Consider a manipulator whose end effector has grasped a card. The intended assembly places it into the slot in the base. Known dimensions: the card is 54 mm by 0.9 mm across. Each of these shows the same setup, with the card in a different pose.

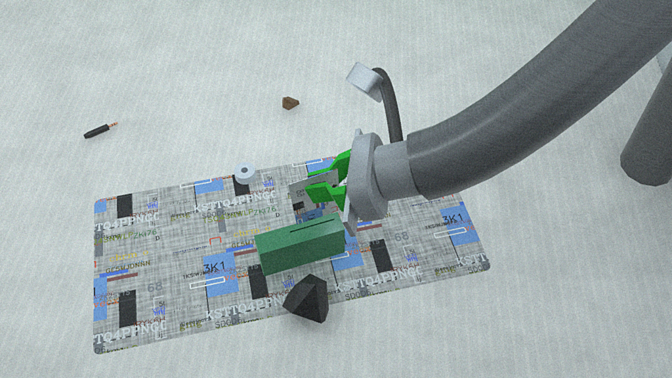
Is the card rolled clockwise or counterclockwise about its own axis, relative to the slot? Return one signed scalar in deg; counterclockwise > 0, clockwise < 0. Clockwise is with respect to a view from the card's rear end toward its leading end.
0.4
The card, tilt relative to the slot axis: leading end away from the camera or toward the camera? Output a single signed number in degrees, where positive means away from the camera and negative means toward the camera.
4.1
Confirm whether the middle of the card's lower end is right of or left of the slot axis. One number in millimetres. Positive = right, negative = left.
8.3
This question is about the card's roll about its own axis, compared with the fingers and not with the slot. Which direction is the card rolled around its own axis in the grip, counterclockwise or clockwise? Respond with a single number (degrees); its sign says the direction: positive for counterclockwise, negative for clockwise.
25.7
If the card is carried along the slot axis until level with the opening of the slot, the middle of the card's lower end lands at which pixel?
(319, 223)
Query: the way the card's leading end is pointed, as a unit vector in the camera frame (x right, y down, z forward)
[0.05, 0.53, 0.85]

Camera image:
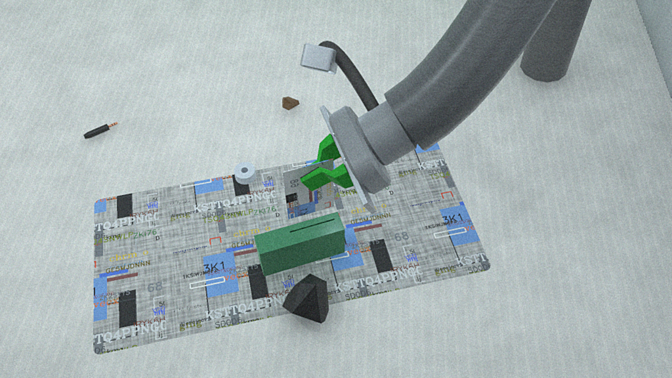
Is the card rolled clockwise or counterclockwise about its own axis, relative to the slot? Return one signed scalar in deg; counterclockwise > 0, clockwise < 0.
0.0
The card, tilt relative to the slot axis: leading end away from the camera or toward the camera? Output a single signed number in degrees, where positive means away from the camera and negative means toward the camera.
0.0
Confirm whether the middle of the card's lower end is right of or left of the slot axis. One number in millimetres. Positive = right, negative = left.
0.0
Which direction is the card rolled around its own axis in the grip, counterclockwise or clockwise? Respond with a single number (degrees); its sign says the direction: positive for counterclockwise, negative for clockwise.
0.0
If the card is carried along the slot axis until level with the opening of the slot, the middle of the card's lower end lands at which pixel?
(312, 225)
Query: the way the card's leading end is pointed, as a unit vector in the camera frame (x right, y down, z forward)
[0.01, 0.59, 0.81]

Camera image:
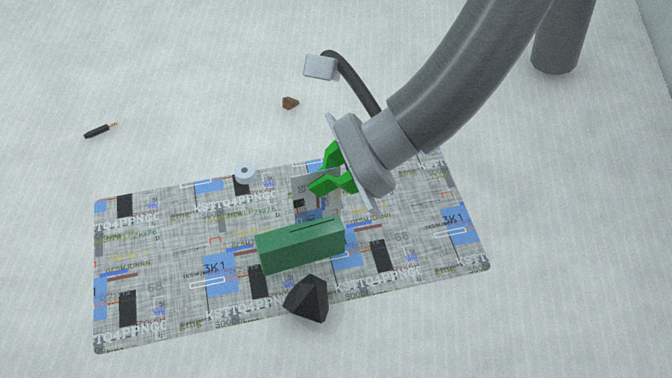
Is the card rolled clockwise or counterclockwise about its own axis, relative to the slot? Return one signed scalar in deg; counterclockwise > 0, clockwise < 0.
-3.2
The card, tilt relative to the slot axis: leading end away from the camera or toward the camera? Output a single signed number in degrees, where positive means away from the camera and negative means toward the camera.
-1.3
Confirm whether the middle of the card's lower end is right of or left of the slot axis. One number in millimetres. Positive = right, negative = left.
7.6
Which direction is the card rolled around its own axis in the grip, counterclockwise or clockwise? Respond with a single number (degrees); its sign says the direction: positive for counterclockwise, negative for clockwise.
-3.2
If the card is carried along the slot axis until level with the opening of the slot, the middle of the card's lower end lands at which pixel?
(318, 224)
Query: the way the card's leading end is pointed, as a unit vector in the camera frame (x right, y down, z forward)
[0.01, 0.61, 0.79]

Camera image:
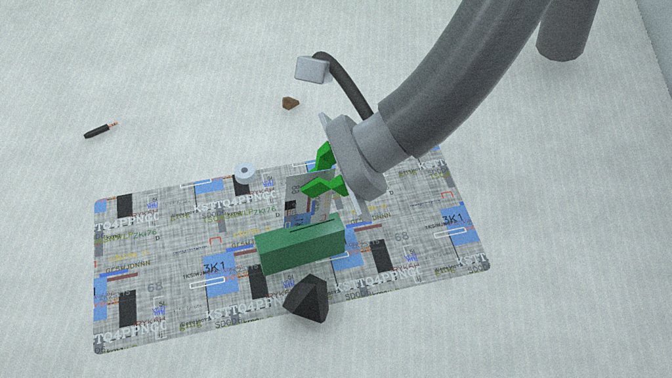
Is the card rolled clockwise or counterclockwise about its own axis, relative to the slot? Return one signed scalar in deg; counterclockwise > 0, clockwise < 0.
-1.5
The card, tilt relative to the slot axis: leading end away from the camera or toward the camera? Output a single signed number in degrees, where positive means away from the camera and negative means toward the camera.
-6.3
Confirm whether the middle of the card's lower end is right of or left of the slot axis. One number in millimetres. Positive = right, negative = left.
-6.8
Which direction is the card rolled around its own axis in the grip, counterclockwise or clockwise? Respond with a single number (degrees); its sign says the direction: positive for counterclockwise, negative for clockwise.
-1.0
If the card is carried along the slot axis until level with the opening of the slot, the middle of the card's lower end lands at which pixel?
(306, 226)
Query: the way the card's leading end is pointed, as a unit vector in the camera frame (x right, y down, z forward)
[-0.10, 0.68, 0.73]

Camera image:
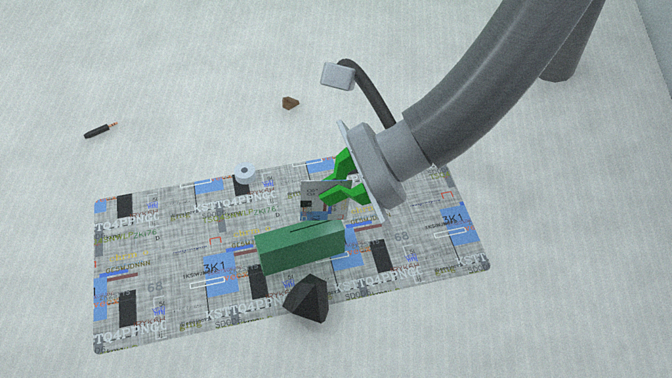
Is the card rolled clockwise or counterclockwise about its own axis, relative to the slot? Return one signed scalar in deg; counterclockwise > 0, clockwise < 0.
-15.3
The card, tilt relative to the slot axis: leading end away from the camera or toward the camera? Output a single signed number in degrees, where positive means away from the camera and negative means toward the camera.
4.7
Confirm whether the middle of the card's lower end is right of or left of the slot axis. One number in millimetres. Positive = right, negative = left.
13.2
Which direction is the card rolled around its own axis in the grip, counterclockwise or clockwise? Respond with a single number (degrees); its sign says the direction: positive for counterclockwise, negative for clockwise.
-15.4
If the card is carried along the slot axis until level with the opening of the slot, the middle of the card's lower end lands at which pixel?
(323, 222)
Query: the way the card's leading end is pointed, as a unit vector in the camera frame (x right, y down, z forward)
[-0.06, 0.52, 0.85]

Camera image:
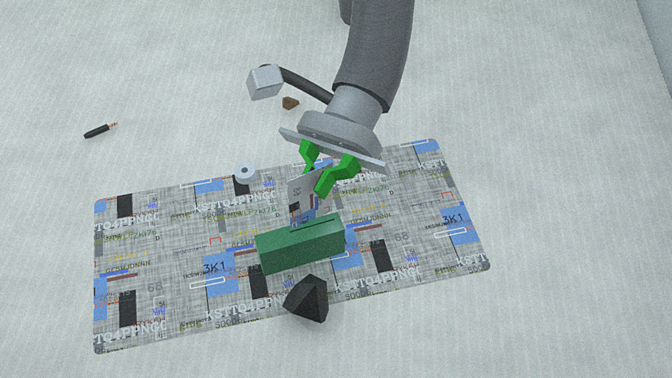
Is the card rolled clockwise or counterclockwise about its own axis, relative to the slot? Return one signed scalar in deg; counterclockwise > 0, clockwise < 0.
10.9
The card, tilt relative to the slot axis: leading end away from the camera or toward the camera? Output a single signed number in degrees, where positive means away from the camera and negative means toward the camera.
-1.9
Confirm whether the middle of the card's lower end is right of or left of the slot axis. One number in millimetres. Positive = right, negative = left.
0.0
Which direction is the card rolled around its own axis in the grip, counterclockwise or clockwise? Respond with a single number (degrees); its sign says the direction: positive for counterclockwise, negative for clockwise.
-28.8
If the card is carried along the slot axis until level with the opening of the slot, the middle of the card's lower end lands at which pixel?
(312, 225)
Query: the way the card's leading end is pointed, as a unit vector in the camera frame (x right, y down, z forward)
[-0.01, 0.62, 0.79]

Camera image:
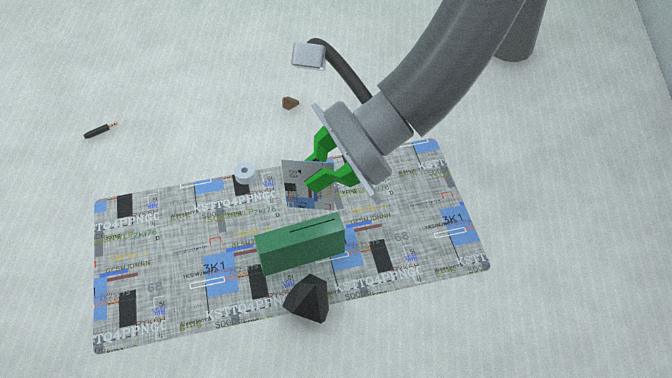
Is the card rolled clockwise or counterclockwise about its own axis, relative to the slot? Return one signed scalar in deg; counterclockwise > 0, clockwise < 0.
-24.1
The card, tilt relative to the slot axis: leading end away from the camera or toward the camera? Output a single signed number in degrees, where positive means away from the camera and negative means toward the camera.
0.0
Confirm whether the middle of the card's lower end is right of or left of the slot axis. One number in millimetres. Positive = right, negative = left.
-0.4
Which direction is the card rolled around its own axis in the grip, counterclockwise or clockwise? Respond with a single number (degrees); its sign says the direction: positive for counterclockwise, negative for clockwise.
-31.5
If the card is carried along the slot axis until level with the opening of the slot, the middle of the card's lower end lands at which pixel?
(311, 221)
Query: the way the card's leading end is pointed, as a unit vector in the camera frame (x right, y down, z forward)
[0.01, 0.59, 0.81]
